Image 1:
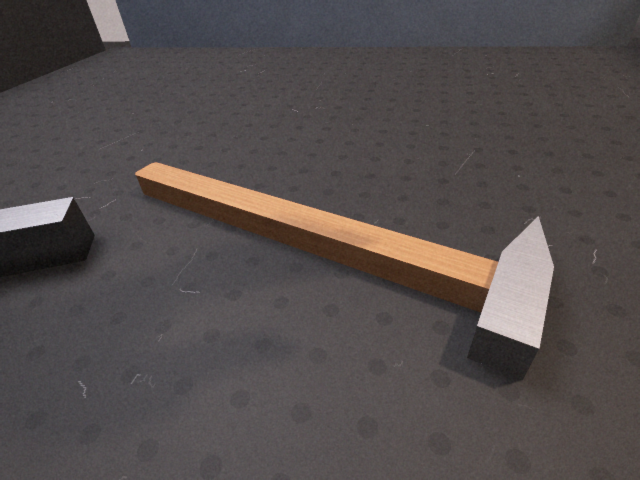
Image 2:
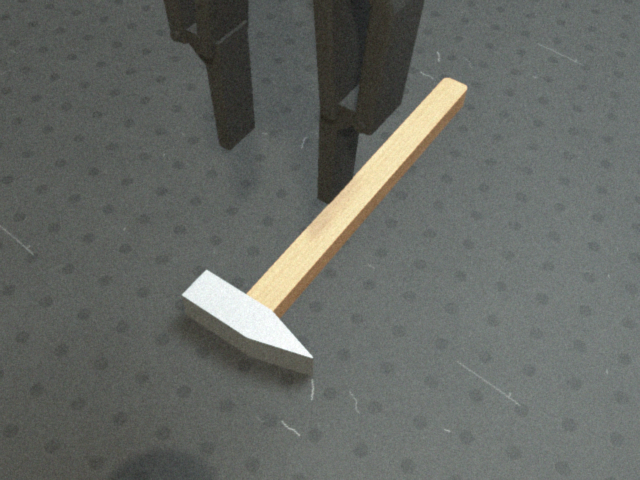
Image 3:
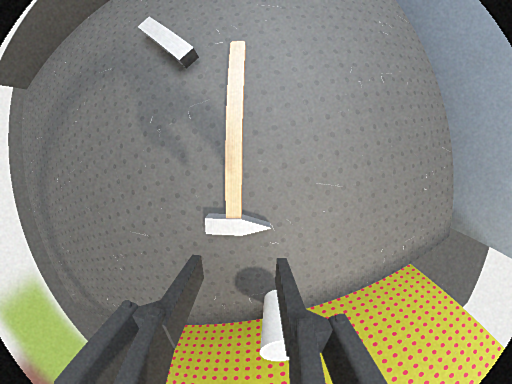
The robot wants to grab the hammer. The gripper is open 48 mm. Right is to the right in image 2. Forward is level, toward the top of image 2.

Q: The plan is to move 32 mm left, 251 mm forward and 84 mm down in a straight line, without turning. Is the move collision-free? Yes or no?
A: Yes
